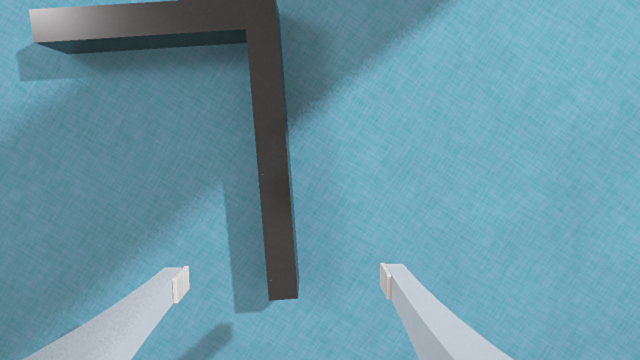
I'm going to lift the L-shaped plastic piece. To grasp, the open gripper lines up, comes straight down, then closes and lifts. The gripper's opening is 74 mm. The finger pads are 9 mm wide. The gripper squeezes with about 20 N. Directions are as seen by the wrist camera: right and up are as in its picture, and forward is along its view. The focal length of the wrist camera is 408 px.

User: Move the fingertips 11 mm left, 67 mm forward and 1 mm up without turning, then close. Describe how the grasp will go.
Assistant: The fingers miss it, and close on air.

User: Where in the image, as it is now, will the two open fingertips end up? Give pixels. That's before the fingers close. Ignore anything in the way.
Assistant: (208, 245) and (341, 243)

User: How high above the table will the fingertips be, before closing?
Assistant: 37 mm

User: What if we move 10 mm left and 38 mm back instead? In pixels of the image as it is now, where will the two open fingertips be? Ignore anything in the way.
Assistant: (112, 308) and (364, 303)

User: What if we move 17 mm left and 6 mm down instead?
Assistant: (145, 292) and (336, 289)

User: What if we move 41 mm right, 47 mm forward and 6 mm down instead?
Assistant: (300, 266) and (446, 264)

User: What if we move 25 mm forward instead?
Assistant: (207, 263) and (371, 261)
